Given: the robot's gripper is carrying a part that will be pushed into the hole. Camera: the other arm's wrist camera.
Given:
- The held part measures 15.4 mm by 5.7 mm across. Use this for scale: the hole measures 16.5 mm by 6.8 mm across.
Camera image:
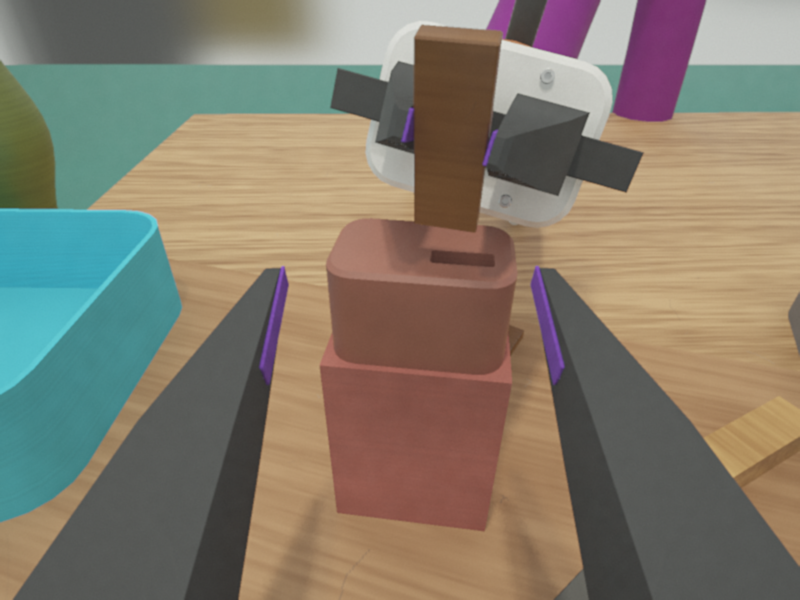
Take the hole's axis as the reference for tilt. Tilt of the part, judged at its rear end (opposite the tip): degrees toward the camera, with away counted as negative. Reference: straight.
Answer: 16°
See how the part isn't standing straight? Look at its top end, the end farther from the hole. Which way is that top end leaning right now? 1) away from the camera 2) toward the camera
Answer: 2
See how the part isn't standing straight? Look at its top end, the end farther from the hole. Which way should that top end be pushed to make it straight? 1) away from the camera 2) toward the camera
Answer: 1
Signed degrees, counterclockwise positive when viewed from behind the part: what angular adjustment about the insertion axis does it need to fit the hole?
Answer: +7
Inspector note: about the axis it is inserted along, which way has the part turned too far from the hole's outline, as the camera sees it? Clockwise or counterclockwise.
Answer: clockwise
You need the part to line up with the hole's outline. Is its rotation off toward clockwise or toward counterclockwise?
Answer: It's off toward clockwise.
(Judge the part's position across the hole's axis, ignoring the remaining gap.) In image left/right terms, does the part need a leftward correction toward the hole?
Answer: No
